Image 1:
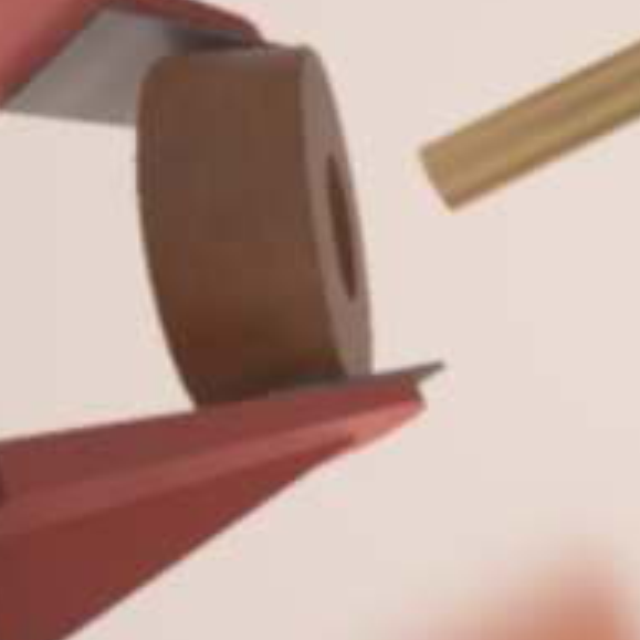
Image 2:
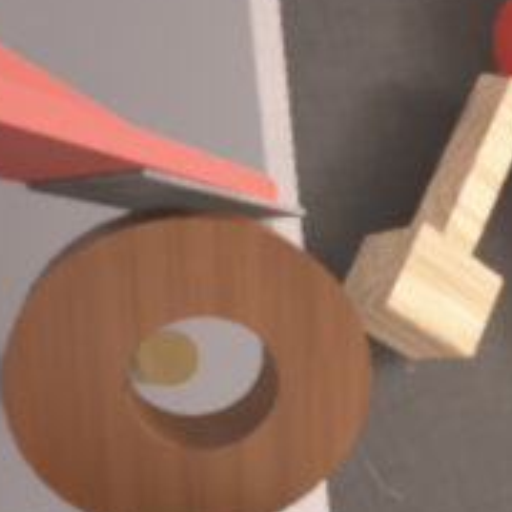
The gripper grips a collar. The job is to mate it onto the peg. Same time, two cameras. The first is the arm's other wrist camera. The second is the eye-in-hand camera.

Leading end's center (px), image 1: (342, 227)
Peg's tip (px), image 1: (436, 180)
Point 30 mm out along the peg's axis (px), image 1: (180, 306)
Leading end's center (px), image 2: (195, 355)
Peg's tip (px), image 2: (169, 357)
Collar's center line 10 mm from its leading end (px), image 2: (202, 376)
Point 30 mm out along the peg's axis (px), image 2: (258, 355)
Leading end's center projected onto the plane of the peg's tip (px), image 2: (166, 356)
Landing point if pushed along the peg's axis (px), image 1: (436, 181)
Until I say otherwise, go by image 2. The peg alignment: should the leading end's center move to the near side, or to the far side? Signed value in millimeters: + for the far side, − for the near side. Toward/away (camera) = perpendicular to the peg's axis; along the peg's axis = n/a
0
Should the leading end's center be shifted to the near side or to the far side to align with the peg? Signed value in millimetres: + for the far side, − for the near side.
0
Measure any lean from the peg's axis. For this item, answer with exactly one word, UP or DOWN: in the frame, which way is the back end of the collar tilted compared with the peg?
DOWN
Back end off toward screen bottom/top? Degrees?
Toward screen bottom, 15°
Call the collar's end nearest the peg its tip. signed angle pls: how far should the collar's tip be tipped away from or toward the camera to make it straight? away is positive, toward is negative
-15°
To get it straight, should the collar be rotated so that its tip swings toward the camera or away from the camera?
Toward the camera
